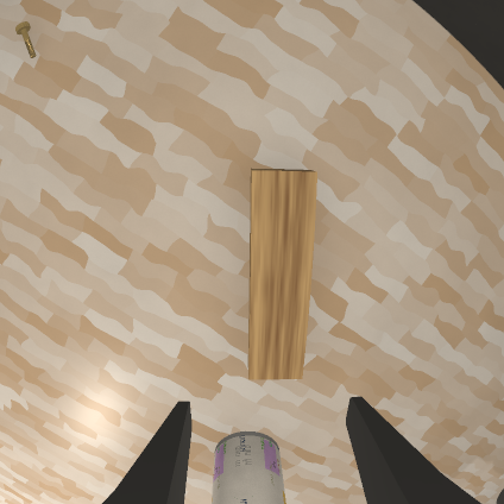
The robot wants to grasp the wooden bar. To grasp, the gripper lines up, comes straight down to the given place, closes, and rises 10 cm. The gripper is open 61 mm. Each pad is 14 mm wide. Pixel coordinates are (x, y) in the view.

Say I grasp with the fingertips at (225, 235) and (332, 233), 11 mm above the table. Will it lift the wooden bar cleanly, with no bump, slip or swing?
Yes.
